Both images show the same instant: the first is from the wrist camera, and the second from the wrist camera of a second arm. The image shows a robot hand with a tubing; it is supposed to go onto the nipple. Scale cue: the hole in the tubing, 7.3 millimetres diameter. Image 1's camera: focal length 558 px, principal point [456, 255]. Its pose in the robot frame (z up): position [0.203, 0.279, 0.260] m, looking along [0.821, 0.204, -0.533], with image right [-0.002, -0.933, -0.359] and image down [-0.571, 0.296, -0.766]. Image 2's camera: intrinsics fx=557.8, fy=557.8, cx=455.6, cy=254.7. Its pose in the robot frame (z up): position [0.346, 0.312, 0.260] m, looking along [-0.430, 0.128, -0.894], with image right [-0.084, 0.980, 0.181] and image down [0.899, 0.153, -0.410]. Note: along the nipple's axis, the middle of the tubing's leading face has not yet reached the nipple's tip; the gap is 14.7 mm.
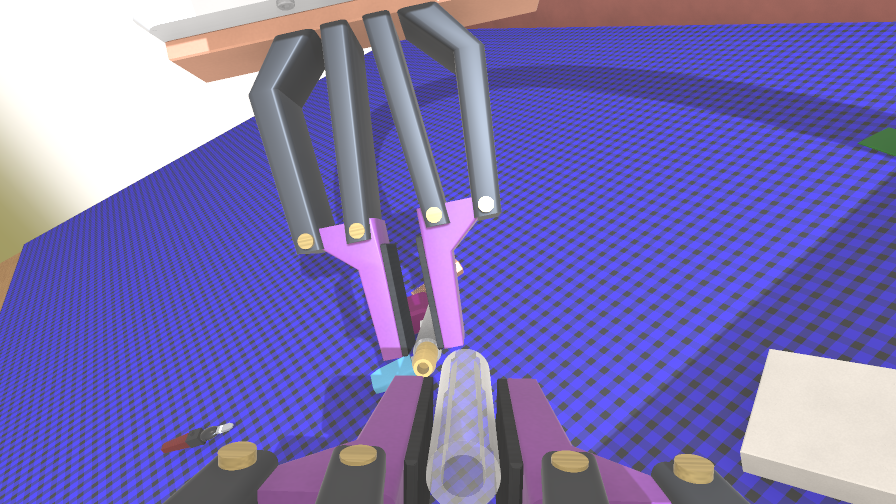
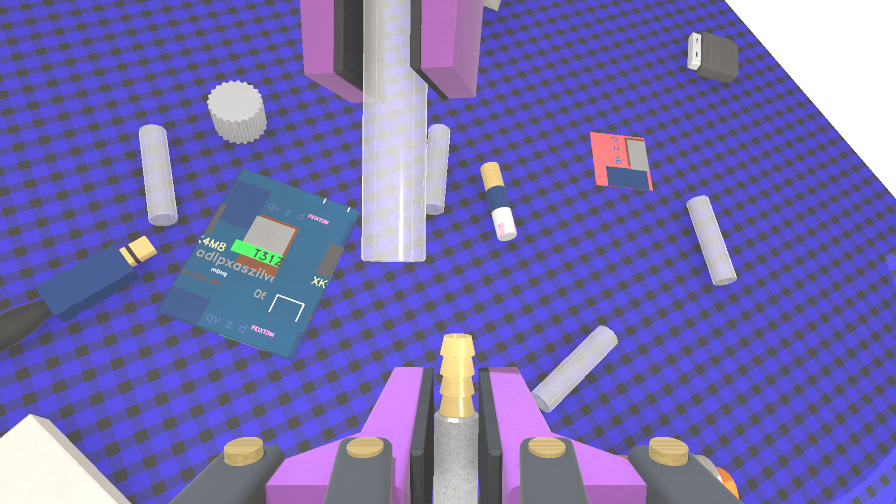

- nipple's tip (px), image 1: [422, 368]
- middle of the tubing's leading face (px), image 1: [465, 371]
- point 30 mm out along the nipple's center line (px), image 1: [412, 411]
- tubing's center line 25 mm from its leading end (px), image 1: [464, 411]
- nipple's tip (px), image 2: [457, 335]
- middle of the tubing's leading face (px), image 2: [393, 260]
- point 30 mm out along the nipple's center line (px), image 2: [459, 182]
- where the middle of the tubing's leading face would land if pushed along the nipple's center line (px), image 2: [392, 336]
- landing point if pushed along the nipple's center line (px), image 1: [465, 354]
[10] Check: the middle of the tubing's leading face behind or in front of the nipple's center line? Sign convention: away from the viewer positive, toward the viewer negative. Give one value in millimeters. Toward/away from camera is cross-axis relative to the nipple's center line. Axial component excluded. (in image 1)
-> -5.8
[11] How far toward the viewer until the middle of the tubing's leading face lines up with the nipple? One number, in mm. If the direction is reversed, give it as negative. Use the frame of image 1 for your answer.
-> -5.8
